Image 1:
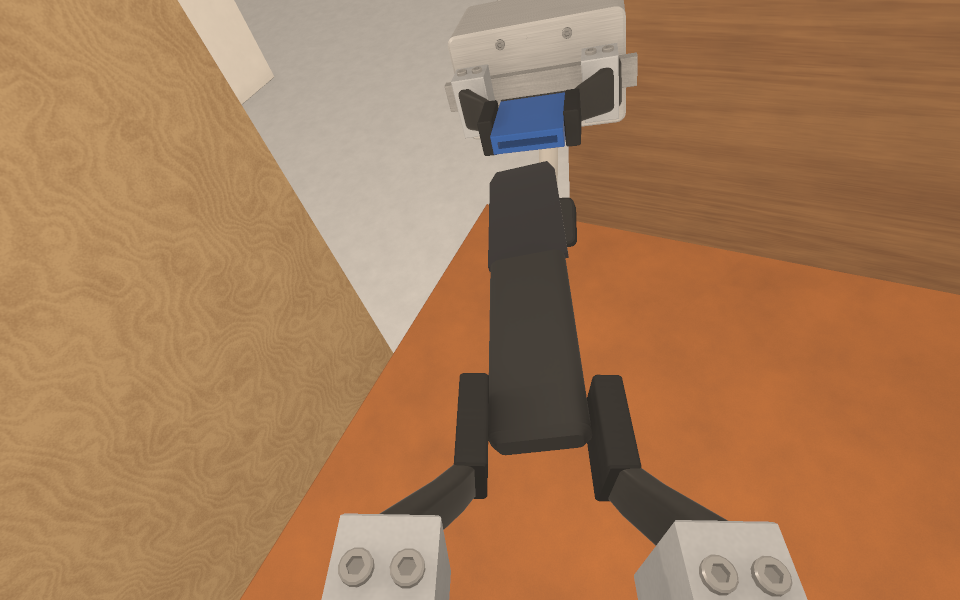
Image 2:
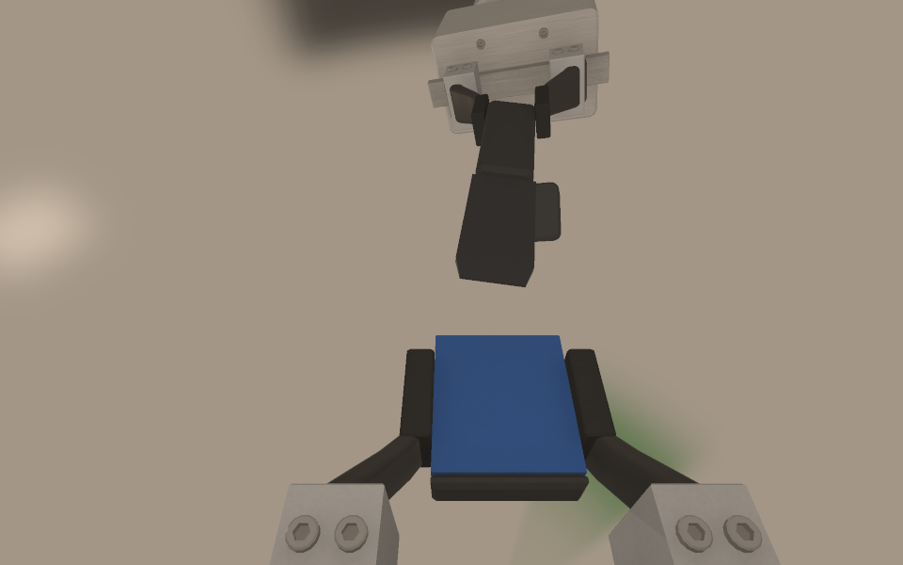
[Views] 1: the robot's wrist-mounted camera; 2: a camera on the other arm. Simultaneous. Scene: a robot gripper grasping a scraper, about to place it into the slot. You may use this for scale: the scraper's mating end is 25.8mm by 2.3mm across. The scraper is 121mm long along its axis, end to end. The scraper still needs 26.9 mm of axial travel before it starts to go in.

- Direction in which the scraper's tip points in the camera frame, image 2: [-0.14, 0.72, -0.69]
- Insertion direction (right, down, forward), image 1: [0.15, -0.73, 0.67]
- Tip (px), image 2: (492, 281)
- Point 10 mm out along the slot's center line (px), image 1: (525, 153)
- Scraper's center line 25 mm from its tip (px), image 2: (498, 231)
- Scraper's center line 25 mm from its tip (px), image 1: (523, 203)
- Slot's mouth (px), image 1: (527, 142)
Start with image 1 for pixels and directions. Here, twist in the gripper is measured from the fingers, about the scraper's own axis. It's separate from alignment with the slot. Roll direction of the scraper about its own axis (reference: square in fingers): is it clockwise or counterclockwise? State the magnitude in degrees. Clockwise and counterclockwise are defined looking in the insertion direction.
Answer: 15° counterclockwise
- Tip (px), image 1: (521, 167)
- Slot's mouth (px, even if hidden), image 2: (496, 344)
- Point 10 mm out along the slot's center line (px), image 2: (494, 316)
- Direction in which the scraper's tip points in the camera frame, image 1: [0.02, -0.72, 0.70]
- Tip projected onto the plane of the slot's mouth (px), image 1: (527, 135)
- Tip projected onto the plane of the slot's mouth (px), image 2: (498, 351)
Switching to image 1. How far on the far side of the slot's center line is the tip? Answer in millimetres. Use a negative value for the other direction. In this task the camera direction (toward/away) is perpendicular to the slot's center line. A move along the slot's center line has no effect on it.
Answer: -3
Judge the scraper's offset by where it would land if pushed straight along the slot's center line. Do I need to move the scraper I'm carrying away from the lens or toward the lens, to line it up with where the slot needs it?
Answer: I need to move it away from the lens.
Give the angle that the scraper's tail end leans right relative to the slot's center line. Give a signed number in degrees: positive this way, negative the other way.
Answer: 7
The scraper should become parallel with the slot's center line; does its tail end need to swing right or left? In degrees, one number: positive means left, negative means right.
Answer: 7
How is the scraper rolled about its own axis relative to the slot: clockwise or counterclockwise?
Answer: Counterclockwise
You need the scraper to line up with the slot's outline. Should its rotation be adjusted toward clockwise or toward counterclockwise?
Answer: It should be adjusted toward clockwise.
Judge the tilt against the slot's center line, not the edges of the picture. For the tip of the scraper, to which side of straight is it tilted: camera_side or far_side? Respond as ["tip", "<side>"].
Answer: ["tip", "far_side"]
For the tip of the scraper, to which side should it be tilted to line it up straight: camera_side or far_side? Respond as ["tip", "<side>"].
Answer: ["tip", "camera_side"]
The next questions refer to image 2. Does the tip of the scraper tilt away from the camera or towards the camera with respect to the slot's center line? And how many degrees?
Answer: 1° towards
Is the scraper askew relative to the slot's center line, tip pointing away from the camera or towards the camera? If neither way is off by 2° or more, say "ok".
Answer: ok
